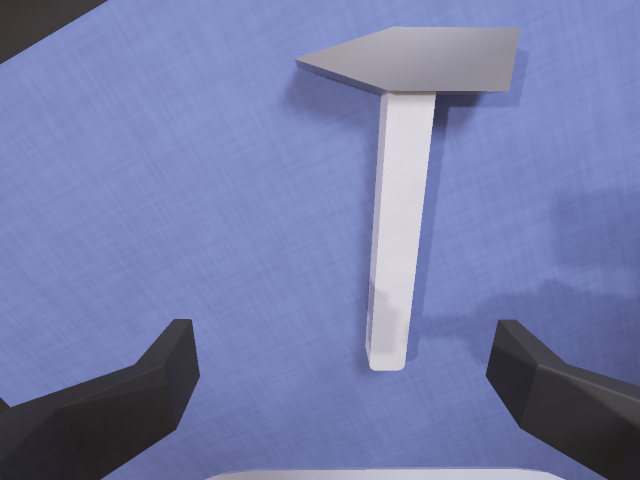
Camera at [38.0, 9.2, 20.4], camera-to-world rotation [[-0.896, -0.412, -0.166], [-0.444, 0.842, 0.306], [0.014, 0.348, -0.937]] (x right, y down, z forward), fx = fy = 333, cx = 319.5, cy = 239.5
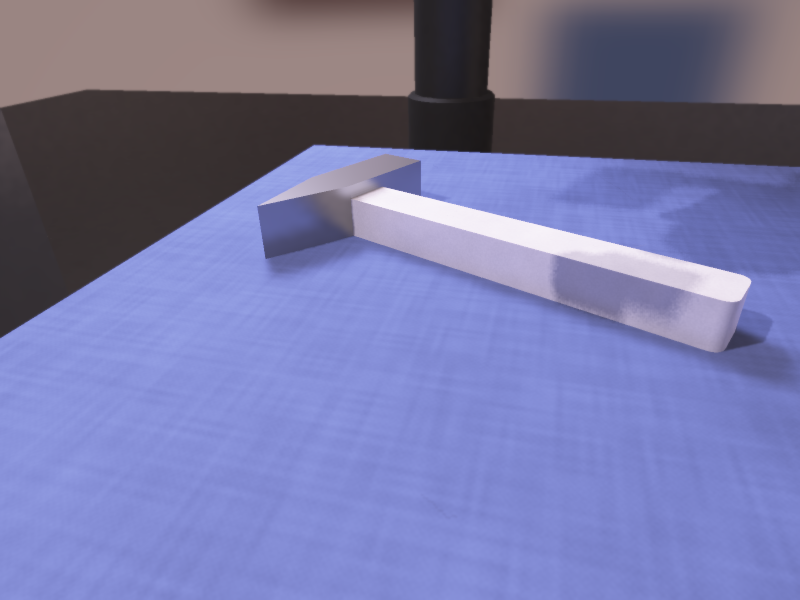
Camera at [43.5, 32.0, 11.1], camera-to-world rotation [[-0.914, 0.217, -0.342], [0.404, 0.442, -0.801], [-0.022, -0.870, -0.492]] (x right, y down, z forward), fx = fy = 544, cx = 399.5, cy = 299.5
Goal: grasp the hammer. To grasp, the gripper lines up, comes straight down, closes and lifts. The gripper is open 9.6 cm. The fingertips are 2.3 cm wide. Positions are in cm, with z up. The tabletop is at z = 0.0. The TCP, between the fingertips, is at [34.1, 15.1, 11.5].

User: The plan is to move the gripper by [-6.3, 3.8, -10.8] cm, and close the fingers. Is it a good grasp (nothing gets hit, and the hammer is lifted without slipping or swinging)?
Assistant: No
